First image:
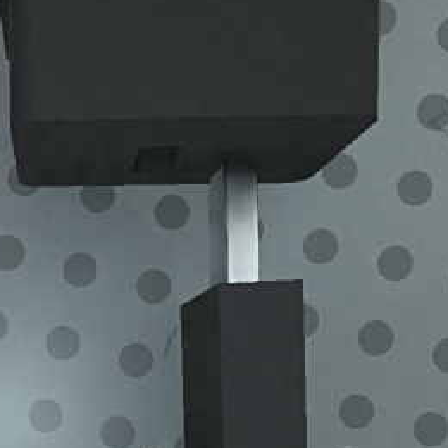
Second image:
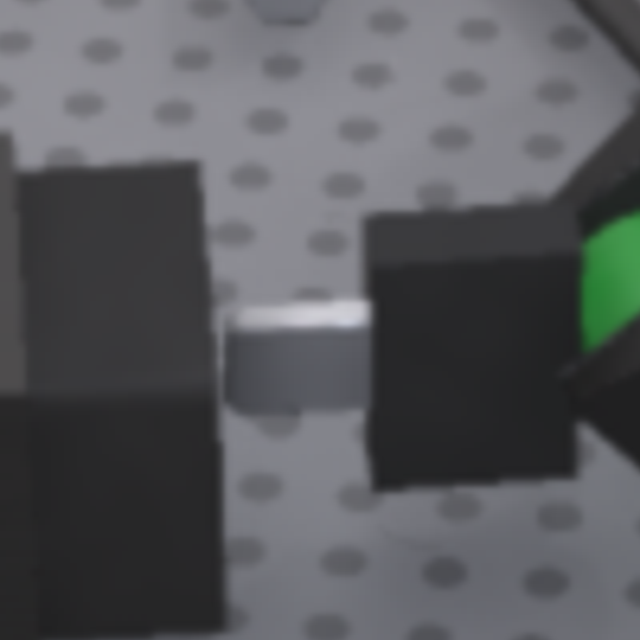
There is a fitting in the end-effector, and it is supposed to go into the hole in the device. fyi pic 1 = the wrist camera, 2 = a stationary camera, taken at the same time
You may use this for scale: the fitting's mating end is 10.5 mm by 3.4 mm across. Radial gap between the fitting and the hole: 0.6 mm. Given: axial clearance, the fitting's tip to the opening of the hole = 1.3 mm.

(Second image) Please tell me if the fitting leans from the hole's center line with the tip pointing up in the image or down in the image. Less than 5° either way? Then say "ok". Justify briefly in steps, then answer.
Tip at (224, 364)
30 mm back along its center line: (550, 342)
If it were straight, that would be at (551, 347)
The difference has a component of 5.6 px up in the image
At about 10.92 px/mm, that's 5.6 / 10.92 = 0.5 mm
Its back end leans asin(0.5 / 30) = 1° that way, so its tip points down in the image
=> ok
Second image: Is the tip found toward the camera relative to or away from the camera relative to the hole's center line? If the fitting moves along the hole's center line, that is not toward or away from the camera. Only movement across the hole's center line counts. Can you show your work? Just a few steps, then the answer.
The second image: tip at (224, 364), hole at (215, 425)
The first image: tip at (231, 170), hole at (157, 160)
Let g be the gap along the axis, d the offset away from the second image's camera, and s the offset downward in the second image
s ≈ -5.4 mm
In the second image it looks 1.1 mm out along the axis: 1.0 g - 0.03 d = 1.1
In the first image it looks 7.8 mm across the axis (right is positive): 0.71 d - 0.7 s = 7.8
Solving: g = 1.3 mm, d = 5.7 mm
=> Away
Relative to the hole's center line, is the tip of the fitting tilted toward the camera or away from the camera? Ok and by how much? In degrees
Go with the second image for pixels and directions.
Toward, 2°
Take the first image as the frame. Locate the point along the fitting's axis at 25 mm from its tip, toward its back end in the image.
(237, 404)
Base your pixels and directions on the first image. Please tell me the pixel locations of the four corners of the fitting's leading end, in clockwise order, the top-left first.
(225, 161), (253, 160), (236, 177), (210, 179)
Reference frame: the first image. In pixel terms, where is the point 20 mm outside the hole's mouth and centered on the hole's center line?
(156, 346)
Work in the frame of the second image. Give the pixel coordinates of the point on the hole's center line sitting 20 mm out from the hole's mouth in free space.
(436, 413)
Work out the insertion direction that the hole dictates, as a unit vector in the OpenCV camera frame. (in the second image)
[-1.00, 0.05, -0.04]
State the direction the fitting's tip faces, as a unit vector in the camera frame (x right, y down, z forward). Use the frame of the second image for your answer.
[-0.99, 0.07, -0.07]
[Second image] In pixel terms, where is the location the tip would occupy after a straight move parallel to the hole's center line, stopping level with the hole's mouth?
(210, 365)
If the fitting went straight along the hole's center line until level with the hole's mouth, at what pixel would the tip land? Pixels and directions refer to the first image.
(231, 157)
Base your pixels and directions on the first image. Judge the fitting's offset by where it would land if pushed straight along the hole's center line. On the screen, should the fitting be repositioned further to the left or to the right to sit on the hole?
It should be repositioned further to the left.
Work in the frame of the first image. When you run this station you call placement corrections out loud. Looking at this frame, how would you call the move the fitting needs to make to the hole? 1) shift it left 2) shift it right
1
